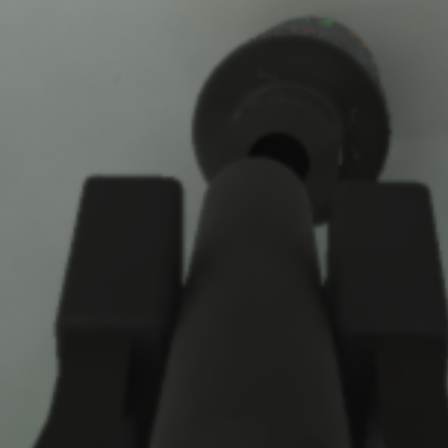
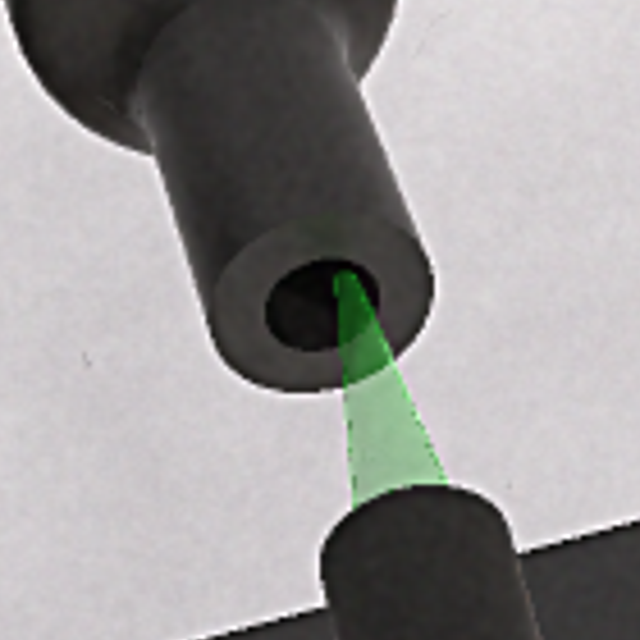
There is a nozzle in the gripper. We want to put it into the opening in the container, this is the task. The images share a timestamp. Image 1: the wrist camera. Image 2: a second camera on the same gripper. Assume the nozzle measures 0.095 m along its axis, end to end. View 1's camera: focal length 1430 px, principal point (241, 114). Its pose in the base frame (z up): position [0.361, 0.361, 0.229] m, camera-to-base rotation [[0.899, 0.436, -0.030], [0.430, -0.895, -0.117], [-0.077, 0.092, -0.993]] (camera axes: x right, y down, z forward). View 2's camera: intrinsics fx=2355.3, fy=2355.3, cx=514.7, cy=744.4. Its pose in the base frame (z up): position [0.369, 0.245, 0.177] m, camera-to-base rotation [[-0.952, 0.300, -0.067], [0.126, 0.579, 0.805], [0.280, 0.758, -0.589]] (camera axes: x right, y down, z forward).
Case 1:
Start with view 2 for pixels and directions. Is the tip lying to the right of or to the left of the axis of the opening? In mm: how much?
1.8 mm right
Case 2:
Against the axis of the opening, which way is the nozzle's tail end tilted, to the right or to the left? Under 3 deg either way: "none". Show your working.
Tip at (346, 279)
20 mm back along its center line: (408, 524)
If it were straight, that would be at (435, 520)
The difference has a component of 27.6 px to the left
At about 18.77 px/mm, that's 27.6 / 18.77 = 1.5 mm
Its tail end leans asin(1.5 / 20) = 4° that way, so its tip points to the right
Answer: left
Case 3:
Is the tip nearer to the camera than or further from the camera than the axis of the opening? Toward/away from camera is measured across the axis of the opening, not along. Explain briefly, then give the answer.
Tip at (346, 279), opening at (322, 305)
Gap along the axis ≈ 0.2 mm
Pushed straight in, it lands at (345, 277)
Its miss has a component of 19.0 px nearer to the camera
Scale that way ≈ 12.9 px/mm
Offset = 19.0 / 12.9 = 1.5 mm
Answer: nearer
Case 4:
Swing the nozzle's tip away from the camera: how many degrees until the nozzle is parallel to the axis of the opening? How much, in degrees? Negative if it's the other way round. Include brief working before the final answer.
If it were straight, the nozzle would be seen about 42° from end-on
It's seen about 41° from end-on
Its tail end leans 42 - 41 = 1° nearer to the camera, so its tip points further from the camera
Answer: -1
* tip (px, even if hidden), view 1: (257, 170)
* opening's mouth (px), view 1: (277, 163)
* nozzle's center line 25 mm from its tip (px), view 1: (256, 216)
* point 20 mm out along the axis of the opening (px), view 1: (266, 190)
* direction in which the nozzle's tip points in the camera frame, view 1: [0.01, -0.13, 0.99]
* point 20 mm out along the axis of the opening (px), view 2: (408, 546)
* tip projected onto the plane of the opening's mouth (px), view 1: (257, 170)
